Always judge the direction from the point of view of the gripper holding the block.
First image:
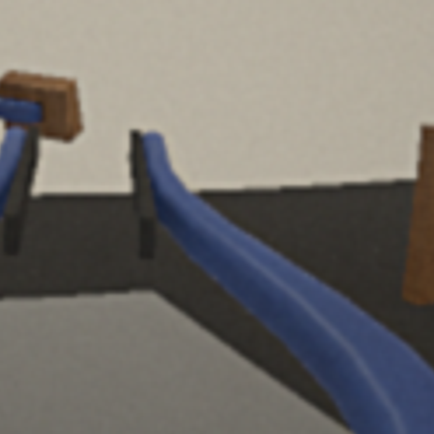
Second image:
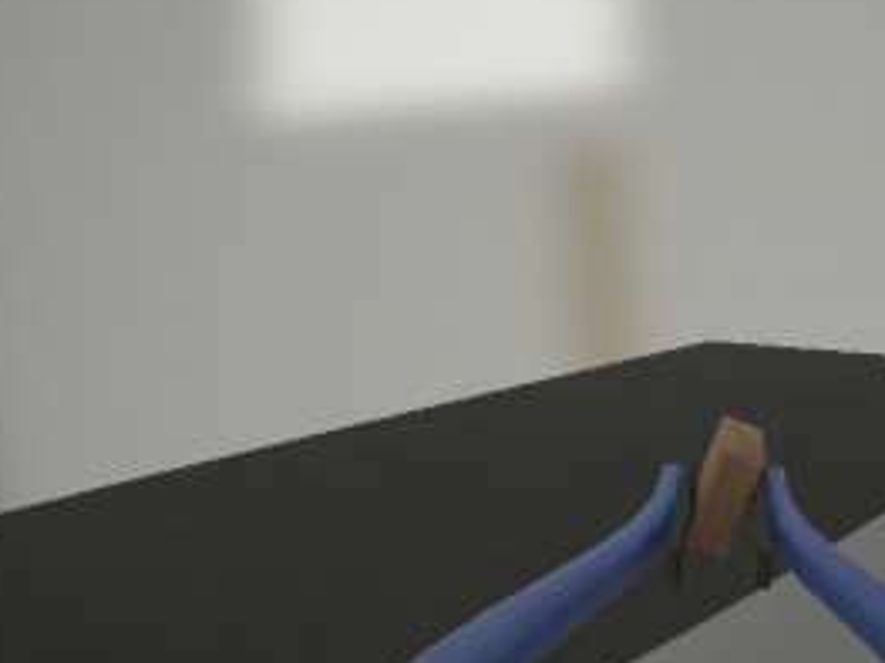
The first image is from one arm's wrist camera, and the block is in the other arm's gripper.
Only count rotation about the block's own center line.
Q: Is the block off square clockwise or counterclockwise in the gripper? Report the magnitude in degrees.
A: Clockwise, 19.8 degrees
